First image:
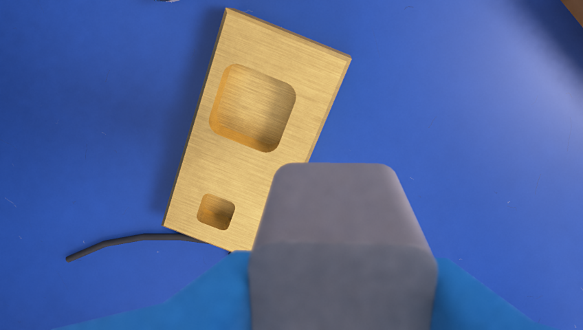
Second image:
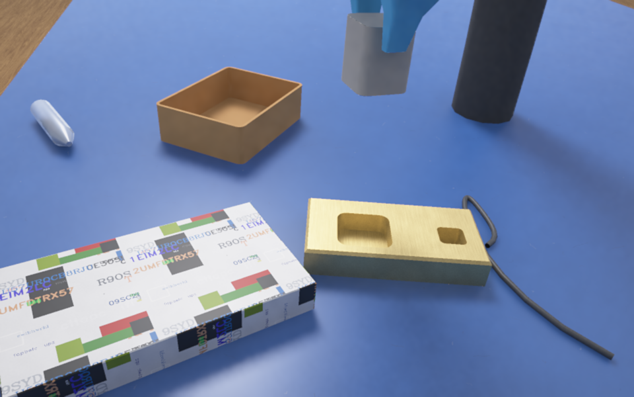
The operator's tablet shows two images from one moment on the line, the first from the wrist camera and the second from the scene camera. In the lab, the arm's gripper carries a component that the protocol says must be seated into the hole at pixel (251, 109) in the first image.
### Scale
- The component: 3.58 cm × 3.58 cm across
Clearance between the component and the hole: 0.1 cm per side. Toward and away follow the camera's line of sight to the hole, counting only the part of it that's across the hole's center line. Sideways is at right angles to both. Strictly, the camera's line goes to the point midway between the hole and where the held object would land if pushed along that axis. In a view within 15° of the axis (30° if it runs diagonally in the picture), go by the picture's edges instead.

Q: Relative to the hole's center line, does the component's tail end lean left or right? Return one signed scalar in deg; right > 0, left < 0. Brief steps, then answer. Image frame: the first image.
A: Leading end at [334, 219]
30 mm back along its center line: [337, 281]
If it were straight, that would be at [334, 280]
The difference has a component of 3.2 px right
At about 4.34 px/mm, that's 3.2 / 4.34 = 0.7 mm
Its tail end leans asin(0.7 / 30) = 1° that way, so its leading end points left
Answer: 1
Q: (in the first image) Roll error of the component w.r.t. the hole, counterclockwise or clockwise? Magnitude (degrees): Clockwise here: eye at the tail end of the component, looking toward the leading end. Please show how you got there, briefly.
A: Across its leading end, its midline runs from [274, 218] to [395, 220]
Matched to the hole, that would run from [277, 198] to [389, 239]
So it's rolled about 22° counterclockwise
Answer: 22 deg counterclockwise
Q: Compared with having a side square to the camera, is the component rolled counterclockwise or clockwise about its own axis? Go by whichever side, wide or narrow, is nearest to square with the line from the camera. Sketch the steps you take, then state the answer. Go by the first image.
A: Across its leading end, its midline runs from [274, 218] to [395, 220]
Square to the camera, that would run from [274, 221] to [395, 216]
So it's rolled about 4° clockwise
Answer: Clockwise
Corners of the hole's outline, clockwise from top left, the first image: [227, 59], [300, 88], [274, 156], [205, 129]
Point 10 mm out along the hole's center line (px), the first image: [247, 114]
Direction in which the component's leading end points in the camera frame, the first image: [0.07, -0.35, 0.93]
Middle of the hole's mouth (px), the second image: [364, 229]
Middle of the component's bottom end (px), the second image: [372, 85]
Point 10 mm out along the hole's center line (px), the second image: [365, 217]
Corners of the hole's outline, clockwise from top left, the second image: [337, 212], [388, 215], [393, 248], [337, 244]
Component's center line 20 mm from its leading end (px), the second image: [376, 55]
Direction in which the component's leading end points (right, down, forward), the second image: [-0.07, 0.84, 0.54]
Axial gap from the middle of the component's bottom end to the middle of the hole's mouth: 88.5 mm
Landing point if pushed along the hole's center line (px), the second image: [358, 195]
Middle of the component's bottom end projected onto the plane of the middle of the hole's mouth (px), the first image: [333, 137]
